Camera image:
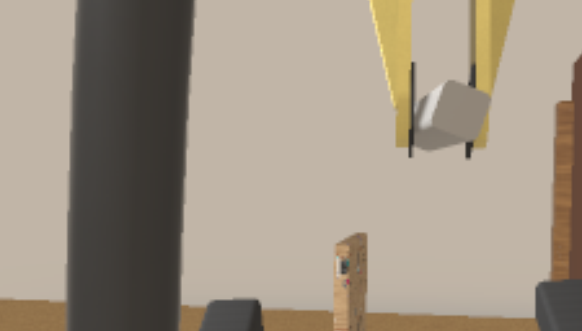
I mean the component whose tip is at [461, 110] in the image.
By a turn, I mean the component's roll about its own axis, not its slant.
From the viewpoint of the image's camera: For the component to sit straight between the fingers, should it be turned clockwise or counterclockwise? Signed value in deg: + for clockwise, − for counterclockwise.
-19

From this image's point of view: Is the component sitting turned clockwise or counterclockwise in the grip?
Clockwise

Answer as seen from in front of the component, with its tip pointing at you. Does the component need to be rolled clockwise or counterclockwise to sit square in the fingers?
Counterclockwise
